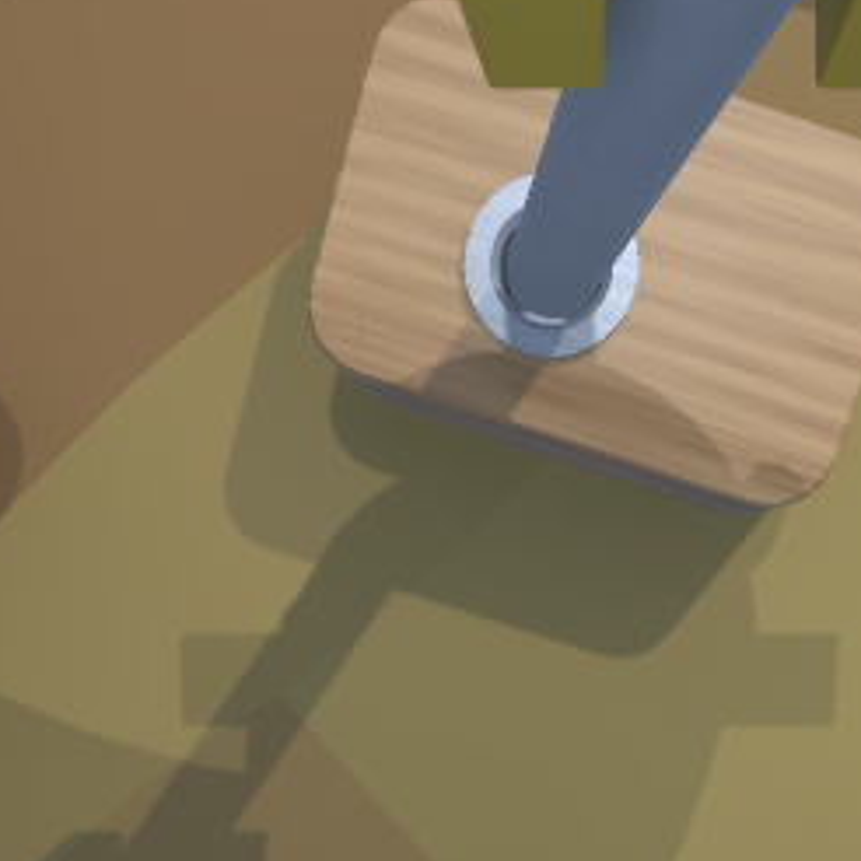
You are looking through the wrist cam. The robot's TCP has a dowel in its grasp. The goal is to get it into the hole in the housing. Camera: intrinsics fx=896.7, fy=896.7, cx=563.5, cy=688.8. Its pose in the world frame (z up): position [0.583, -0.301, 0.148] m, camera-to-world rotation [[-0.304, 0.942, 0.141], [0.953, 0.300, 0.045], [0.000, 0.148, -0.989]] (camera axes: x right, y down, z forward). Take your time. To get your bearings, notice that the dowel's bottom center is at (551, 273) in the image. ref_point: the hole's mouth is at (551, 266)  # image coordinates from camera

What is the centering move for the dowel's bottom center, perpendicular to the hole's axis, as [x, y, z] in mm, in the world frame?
[-2.1, -0.7, 0.0]
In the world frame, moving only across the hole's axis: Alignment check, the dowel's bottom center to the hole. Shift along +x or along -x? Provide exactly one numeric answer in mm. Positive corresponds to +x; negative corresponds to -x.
-2.1
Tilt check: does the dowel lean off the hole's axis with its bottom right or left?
left
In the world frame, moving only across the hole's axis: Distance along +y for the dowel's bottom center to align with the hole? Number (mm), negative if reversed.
-0.7
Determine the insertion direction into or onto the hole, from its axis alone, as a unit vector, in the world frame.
[0.00, 0.00, -1.00]
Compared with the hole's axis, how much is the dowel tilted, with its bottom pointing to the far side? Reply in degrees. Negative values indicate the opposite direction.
0
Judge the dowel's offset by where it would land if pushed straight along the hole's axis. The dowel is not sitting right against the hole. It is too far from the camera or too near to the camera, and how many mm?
Too near to the camera, by 2.2 mm.
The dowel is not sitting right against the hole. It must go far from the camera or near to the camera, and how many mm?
Far from the camera, by 2.2 mm.
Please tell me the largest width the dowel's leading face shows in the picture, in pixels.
78 px
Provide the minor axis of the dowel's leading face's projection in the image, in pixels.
71 px
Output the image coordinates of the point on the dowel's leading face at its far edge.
(549, 234)
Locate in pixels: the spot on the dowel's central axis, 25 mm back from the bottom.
(589, 195)
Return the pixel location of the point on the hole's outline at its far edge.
(548, 208)
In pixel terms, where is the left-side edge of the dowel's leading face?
(514, 273)
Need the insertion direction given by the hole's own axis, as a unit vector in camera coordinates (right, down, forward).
[0.00, -0.15, 0.99]
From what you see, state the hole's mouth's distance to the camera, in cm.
12.8 cm
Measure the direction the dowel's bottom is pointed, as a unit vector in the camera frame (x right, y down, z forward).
[-0.16, -0.15, 0.98]
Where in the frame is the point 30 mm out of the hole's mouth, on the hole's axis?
(547, 166)
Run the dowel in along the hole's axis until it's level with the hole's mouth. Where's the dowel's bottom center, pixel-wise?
(551, 284)
